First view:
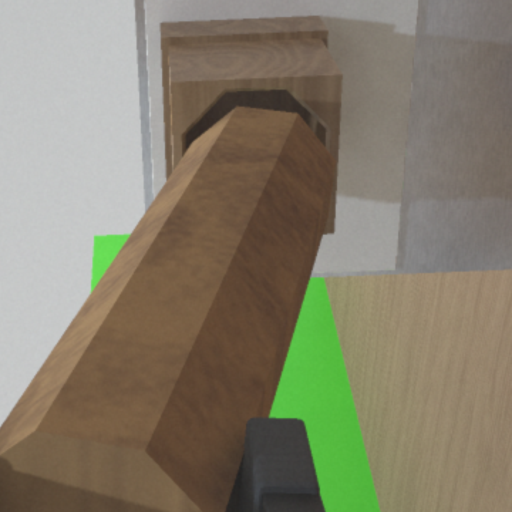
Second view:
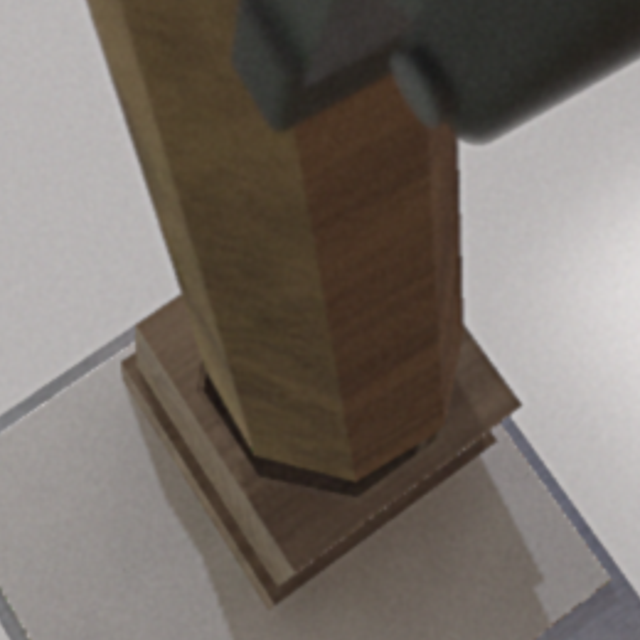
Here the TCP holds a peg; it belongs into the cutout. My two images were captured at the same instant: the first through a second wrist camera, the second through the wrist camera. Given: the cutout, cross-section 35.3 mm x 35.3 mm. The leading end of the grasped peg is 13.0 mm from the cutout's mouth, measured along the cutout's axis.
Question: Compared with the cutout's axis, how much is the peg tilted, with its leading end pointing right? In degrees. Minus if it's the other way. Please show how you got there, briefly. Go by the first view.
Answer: Leading end at (260, 179)
50 mm back along its center line: (218, 268)
If it were straight, that would be at (283, 268)
The difference has a component of 62.7 px left
At about 4.97 px/mm, that's 62.7 / 4.97 = 12.6 mm
Its tail end leans asin(12.6 / 50) = 15° that way, so its leading end points right
=> 15
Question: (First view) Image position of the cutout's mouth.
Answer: (255, 161)
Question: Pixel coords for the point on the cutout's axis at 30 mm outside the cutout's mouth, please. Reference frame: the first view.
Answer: (267, 205)
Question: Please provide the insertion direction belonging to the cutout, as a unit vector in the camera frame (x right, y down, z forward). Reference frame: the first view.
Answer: [-0.01, -0.52, 0.86]
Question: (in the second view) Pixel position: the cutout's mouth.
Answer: (327, 364)
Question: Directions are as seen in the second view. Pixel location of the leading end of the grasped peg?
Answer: (334, 350)
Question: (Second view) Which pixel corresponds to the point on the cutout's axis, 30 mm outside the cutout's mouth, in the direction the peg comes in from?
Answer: (347, 327)
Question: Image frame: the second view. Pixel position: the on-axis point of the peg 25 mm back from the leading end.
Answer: (321, 277)
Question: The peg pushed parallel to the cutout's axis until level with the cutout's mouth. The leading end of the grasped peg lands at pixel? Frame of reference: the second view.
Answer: (326, 365)
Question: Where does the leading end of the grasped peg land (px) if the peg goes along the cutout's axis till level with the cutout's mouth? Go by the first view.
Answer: (255, 161)
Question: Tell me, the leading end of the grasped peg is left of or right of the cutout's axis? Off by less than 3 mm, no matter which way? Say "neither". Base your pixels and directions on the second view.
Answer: neither
